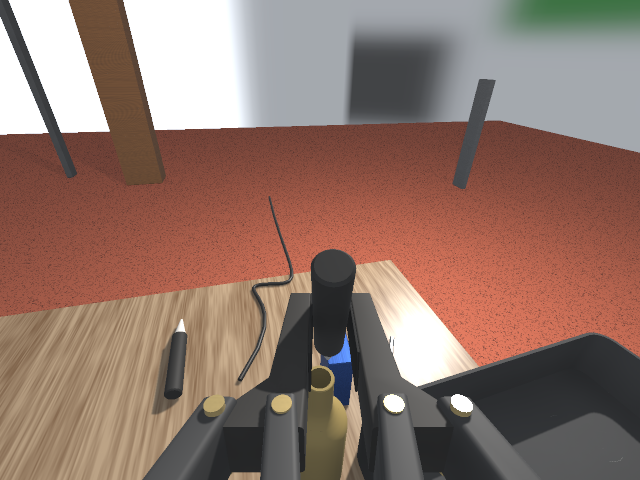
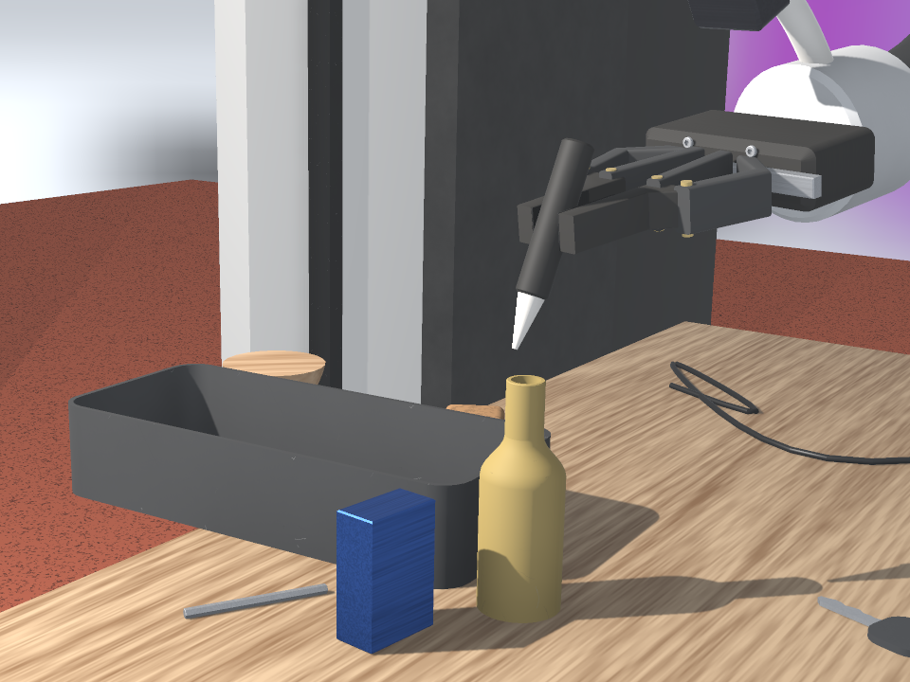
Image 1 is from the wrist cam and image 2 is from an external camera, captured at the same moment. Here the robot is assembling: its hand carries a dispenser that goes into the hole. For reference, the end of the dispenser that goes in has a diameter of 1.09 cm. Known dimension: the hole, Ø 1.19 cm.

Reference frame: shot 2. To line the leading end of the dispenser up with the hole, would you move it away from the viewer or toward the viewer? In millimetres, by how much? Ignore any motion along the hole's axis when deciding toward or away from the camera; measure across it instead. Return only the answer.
toward, 0.6 mm

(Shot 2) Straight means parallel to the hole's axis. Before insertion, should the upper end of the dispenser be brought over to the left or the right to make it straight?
left

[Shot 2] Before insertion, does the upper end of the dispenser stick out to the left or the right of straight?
right

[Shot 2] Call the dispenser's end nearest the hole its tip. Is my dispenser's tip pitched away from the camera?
No.

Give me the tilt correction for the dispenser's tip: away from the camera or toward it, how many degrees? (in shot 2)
Away from the camera, 14°
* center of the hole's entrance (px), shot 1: (319,377)
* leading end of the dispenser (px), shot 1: (327,357)
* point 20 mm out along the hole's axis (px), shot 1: (320,352)
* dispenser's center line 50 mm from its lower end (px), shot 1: (330,315)
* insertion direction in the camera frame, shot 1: [-0.02, 0.86, 0.51]
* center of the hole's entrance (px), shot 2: (526,379)
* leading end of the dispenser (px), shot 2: (514,348)
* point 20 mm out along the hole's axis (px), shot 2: (527,330)
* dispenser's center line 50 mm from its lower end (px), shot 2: (553,226)
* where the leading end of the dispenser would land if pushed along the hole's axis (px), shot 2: (513,378)
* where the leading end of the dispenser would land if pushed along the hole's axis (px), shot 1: (326,372)

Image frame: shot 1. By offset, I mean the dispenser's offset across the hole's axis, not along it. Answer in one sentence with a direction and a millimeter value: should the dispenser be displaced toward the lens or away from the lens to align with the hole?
It should be displaced 3.2 mm toward the lens.

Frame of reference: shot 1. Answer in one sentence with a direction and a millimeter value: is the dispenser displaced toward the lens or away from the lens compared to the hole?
It is displaced 3.2 mm away from the lens.

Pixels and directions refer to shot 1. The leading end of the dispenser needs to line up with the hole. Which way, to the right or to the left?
left
